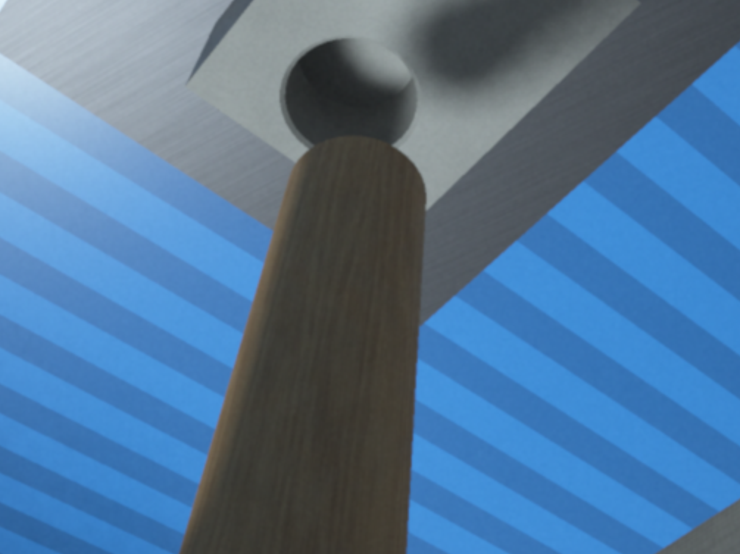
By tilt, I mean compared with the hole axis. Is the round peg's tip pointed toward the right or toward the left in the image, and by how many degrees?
Toward the right, 2°

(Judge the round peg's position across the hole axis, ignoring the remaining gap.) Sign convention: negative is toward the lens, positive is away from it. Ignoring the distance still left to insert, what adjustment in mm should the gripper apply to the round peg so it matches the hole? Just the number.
2

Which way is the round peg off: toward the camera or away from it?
Toward the camera, 2 mm.

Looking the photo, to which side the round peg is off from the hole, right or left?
Right

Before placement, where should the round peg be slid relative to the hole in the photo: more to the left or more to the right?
It should be slid more to the left.

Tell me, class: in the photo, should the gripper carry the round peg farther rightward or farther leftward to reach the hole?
It should carry it farther leftward.
